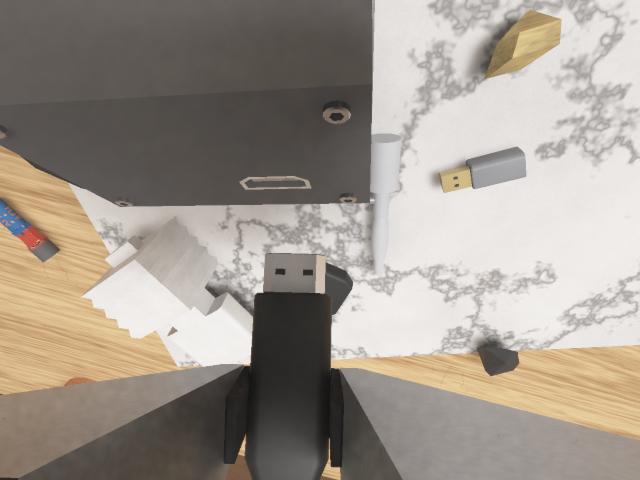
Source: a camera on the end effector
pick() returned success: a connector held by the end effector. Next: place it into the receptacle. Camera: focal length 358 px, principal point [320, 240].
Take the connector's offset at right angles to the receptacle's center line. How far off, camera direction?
1.5 mm too far from the camera.

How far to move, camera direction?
1.5 mm toward the camera.

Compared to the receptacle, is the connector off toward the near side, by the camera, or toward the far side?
Toward the far side, 1.5 mm.

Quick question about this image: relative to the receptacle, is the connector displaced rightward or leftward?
It's displaced rightward.

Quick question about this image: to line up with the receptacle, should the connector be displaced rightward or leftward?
It should be displaced leftward.

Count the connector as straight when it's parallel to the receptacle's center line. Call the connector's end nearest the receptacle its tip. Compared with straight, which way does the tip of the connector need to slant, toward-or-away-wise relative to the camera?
Away from the camera
